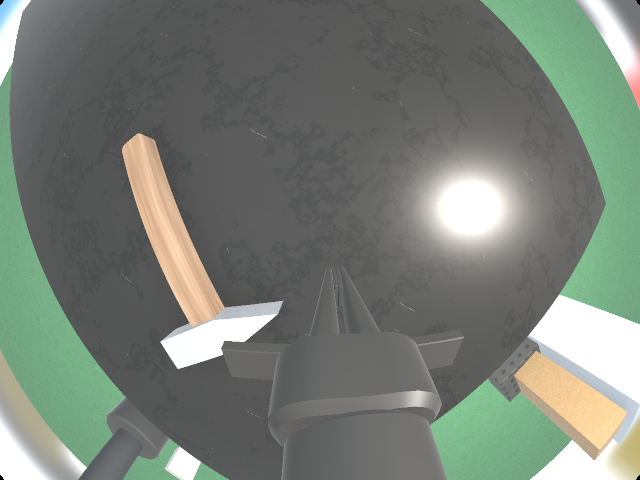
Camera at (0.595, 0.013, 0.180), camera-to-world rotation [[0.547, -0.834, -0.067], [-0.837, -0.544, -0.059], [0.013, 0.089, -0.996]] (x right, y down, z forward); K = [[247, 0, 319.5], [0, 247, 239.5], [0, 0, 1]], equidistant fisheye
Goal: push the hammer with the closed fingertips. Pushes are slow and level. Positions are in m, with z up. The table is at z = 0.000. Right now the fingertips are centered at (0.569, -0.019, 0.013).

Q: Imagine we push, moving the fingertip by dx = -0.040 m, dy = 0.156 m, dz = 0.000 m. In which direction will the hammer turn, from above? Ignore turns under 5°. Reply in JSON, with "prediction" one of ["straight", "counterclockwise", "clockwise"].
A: {"prediction": "counterclockwise"}

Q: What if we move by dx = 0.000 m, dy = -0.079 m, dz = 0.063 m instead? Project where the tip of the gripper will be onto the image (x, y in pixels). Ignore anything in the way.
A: (456, 369)
